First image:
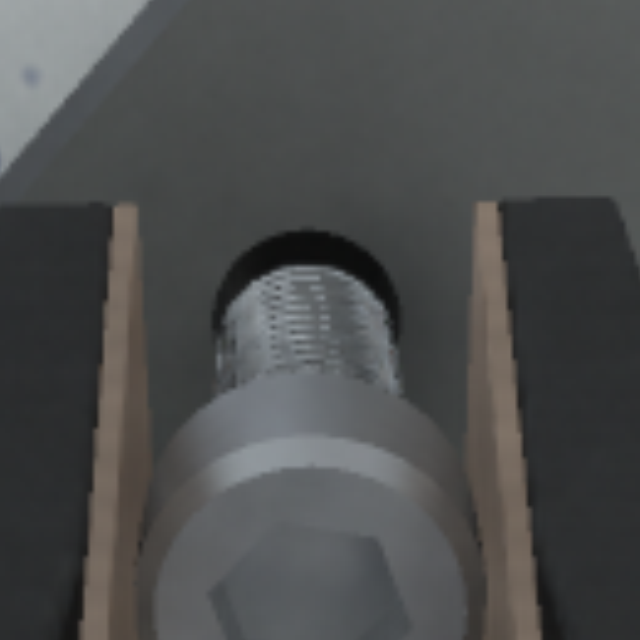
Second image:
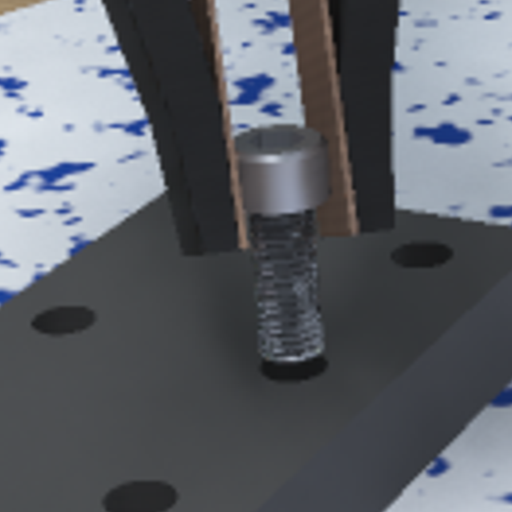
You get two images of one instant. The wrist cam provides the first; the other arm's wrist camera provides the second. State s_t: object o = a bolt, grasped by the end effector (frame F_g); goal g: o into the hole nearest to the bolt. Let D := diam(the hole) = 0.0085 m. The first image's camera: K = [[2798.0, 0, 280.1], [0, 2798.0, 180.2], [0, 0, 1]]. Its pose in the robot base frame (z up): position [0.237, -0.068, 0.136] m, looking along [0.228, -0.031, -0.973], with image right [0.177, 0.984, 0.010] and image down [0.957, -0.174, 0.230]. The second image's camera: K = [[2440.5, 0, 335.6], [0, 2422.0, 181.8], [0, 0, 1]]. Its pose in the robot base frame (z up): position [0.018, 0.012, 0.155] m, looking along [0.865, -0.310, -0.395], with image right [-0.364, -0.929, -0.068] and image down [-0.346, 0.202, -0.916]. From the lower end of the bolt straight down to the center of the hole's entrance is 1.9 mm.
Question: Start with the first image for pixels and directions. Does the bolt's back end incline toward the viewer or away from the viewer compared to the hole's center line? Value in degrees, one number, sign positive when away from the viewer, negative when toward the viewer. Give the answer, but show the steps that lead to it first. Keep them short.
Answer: Tip at [307, 346]
20 mm back along its center line: [309, 523]
If it were straight, that would be at [317, 501]
The difference has a component of 21.8 px away from the viewer
At about 25.42 px/mm, that's 21.8 / 25.42 = 0.9 mm
Its back end leans asin(0.9 / 20) = 3° that way, so its tip points toward the viewer
=> +3

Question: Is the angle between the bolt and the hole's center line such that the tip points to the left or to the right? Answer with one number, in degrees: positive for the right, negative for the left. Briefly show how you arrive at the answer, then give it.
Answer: Tip at [307, 346]
20 mm back along its center line: [309, 523]
If it were straight, that would be at [317, 501]
The difference has a component of 9.8 px to the left
At about 26.88 px/mm, that's 9.8 / 26.88 = 0.4 mm
Its back end leans asin(0.4 / 20) = 1° that way, so its tip points to the right
=> +1

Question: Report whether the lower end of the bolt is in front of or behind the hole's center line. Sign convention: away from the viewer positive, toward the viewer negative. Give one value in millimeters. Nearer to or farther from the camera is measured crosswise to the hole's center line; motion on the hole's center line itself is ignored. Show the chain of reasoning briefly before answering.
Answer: The first image: tip at [307, 346], hole at [306, 321]
The second image: tip at [291, 350], hole at [293, 366]
Let g be the gap along the axis, d the offset away from the first image's camera, and s the offset to the right in the first image
s ≈ 0.0 mm
In the first image it looks 1.1 mm out along the axis: 0.28 g + 0.96 d = 1.1
In the second image it looks 2.0 mm out along the axis: 0.89 g + 0.45 d - 0.1 s = 2.0
Solving: g = 2.0 mm, d = 0.6 mm
=> +0.6
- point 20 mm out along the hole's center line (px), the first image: [316, 469]
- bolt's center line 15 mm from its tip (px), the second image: [283, 238]
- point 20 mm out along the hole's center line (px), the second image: [281, 219]
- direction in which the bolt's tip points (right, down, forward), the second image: [0.06, 0.93, 0.35]
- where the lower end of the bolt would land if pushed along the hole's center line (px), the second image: [292, 363]
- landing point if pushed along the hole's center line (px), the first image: [306, 333]
